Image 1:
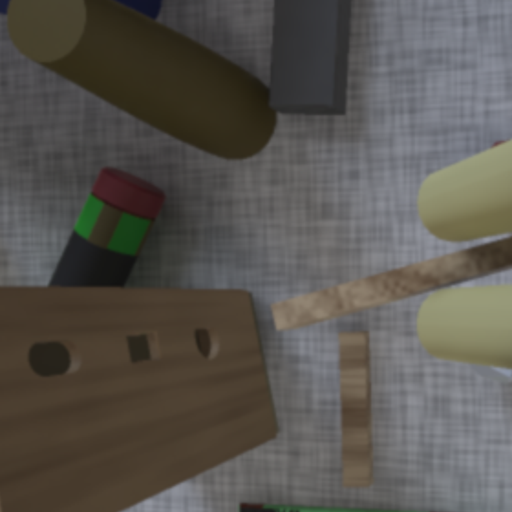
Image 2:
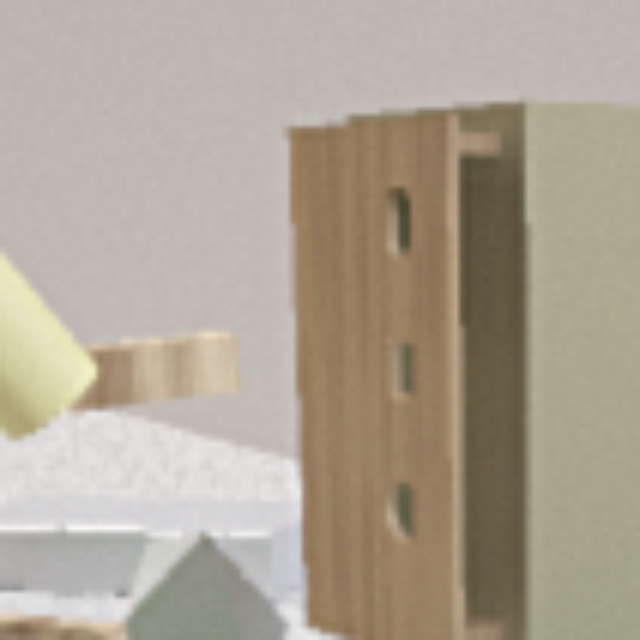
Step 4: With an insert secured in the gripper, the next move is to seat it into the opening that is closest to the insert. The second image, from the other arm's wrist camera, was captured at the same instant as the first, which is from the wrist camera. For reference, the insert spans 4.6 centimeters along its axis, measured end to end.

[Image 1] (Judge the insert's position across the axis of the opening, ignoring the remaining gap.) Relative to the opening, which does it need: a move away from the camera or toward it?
away
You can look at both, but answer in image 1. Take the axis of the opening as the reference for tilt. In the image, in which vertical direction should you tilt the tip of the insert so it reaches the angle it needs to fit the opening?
Up
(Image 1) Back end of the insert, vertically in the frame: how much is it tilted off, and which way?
4°, up
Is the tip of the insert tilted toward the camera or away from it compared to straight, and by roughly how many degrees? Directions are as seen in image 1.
Toward the camera, 2°
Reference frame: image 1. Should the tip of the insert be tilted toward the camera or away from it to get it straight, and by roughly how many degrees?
Away from the camera, 2°
